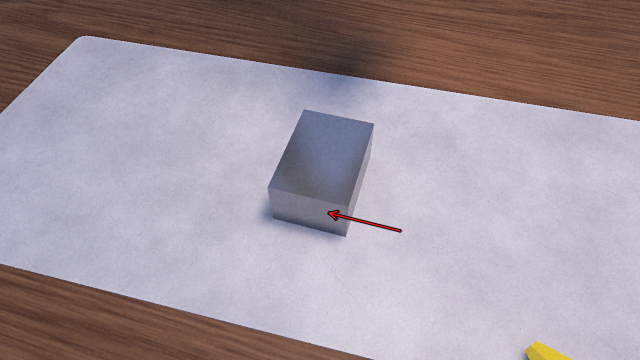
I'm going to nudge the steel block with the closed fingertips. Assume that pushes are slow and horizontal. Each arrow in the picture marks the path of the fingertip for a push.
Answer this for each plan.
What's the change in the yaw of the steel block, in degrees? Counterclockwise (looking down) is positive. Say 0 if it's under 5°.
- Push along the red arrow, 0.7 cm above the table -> -20
